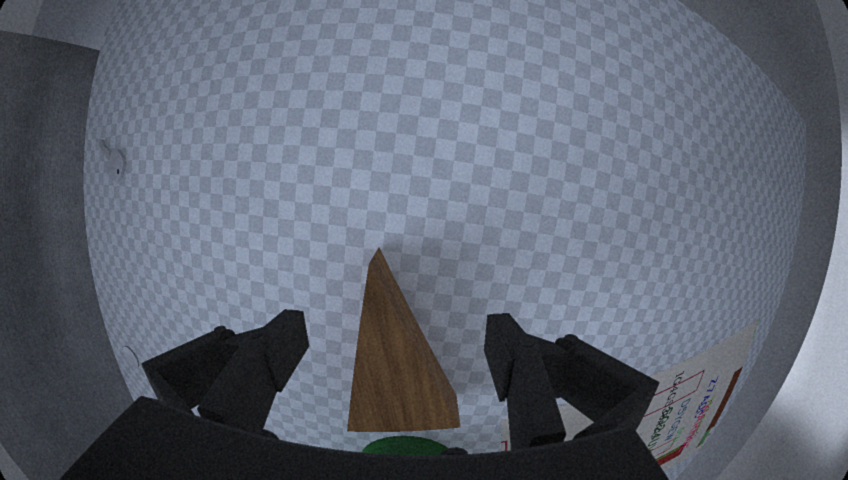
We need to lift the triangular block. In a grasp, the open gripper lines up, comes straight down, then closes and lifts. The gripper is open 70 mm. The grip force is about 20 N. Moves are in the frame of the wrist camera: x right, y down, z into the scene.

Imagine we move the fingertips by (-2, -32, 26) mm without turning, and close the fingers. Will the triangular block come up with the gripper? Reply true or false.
true
